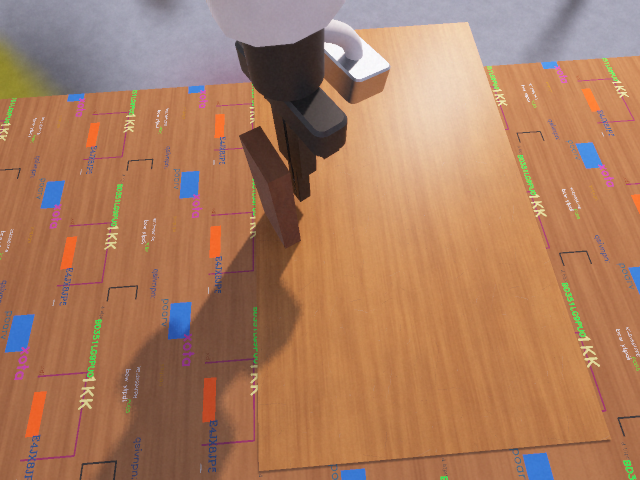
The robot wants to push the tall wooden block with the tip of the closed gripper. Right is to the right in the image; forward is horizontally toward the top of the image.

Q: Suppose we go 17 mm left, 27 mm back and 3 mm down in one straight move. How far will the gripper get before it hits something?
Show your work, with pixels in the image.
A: Path of the gripper's tip: [301, 193] to [284, 218]
Height above the table: 14 mm to 11 mm
After 17 mm, a finger hits the tall wooden block at [266, 153].
Answer: About 17 mm
